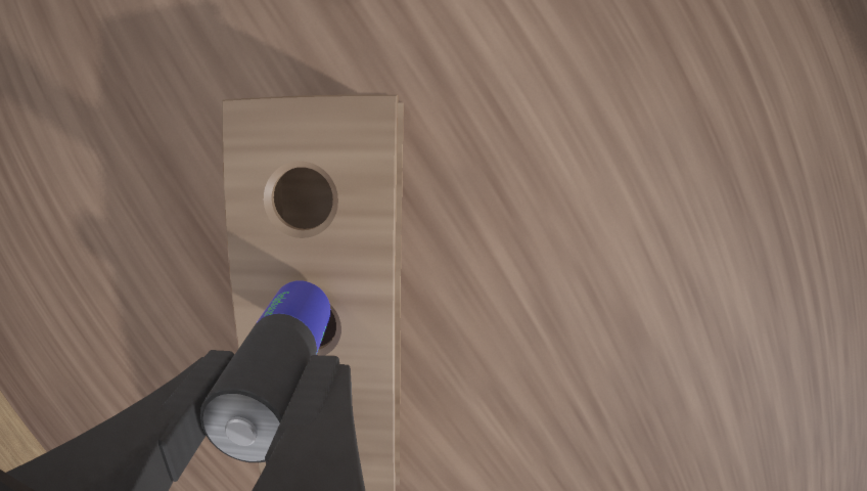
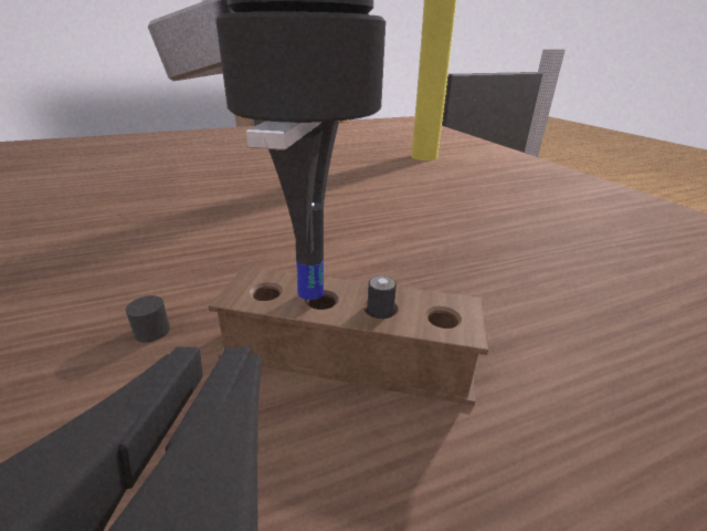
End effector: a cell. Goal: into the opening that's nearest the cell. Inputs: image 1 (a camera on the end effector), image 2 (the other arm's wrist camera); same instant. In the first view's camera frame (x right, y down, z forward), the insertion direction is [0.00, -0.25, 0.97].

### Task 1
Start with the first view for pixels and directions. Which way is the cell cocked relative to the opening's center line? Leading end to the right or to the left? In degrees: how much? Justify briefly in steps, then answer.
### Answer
Leading end at [302, 307]
50 mm back along its center line: [242, 429]
If it were straight, that would be at [228, 426]
The difference has a component of 13.5 px to the right
At about 5.99 px/mm, that's 13.5 / 5.99 = 2.3 mm
Its rear end leans asin(2.3 / 50) = 3° that way, so its leading end points to the left
=> Left, 3°
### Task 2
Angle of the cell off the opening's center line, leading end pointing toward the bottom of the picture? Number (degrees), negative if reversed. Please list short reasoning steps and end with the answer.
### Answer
Leading end at [302, 307]
50 mm back along its center line: [242, 429]
If it were straight, that would be at [228, 426]
The difference has a component of 1.1 px toward the bottom of the picture
At about 5.39 px/mm, that's 1.1 / 5.39 = 0.2 mm
Its rear end leans asin(0.2 / 50) = 0° that way
=> 0
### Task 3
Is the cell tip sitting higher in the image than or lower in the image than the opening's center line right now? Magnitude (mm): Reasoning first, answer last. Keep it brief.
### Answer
Leading end at [302, 307], opening at [306, 326]
Gap along the axis ≈ 2.9 mm
Pushed straight in, it lands at [304, 303]
Its miss has a component of 23.1 px toward the top of the picture
Scale that way ≈ 3.66 px/mm
Offset = 23.1 / 3.66 = 6.3 mm
=> Higher, 6.3 mm
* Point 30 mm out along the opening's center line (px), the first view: [272, 386]
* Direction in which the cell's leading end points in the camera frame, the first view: [-0.05, -0.26, 0.97]
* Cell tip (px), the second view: [310, 293]
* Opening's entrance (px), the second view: [321, 299]
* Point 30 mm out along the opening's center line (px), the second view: [320, 250]
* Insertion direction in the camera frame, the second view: [-0.01, 0.87, 0.49]
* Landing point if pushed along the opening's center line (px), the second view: [310, 297]
